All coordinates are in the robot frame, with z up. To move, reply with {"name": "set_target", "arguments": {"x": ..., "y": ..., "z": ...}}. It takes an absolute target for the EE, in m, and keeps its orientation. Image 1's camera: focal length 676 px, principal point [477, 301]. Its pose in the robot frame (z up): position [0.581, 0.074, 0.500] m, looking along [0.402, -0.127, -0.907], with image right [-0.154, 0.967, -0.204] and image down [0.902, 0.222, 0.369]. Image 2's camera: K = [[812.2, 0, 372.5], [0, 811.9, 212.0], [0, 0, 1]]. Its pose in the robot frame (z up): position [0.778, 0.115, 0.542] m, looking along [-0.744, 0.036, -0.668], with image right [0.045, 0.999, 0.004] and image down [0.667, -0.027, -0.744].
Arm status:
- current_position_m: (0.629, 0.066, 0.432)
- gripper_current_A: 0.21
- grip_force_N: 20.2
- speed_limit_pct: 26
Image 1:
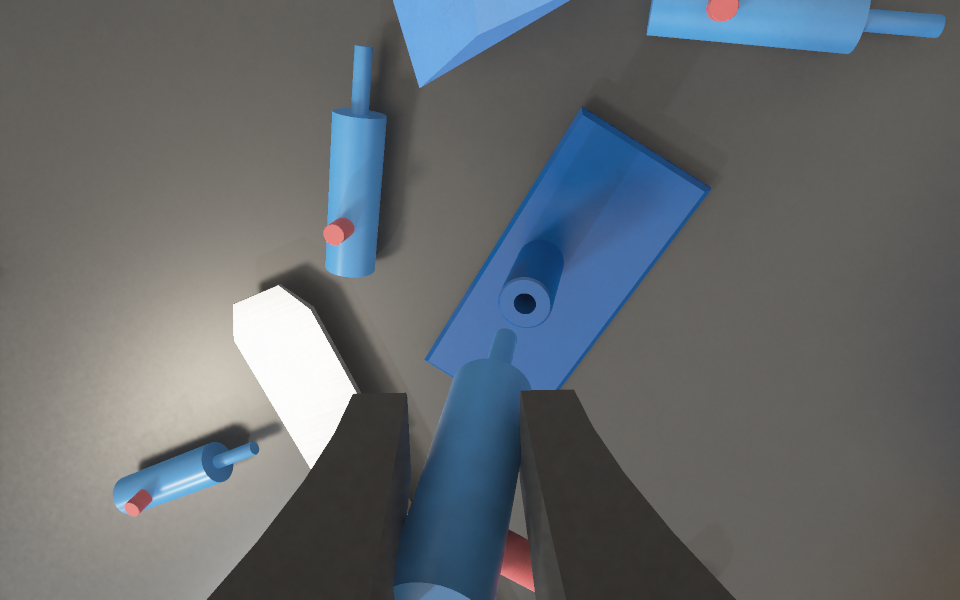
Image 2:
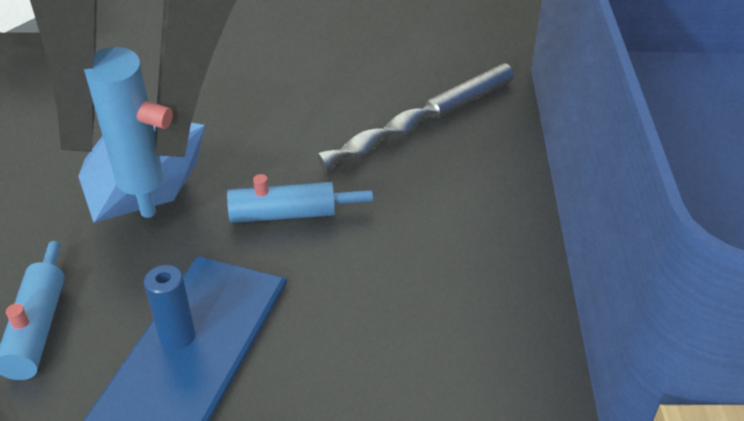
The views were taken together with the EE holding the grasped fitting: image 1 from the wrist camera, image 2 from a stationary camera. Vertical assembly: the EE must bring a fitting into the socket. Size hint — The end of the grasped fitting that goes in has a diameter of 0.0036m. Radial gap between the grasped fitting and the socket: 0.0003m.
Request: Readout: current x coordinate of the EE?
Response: 0.629

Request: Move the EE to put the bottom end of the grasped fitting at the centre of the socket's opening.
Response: {"name": "set_target", "arguments": {"x": 0.632, "y": 0.067, "z": 0.411}}

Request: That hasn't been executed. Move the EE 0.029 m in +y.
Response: {"name": "set_target", "arguments": {"x": 0.629, "y": 0.095, "z": 0.432}}

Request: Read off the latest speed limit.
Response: 26%
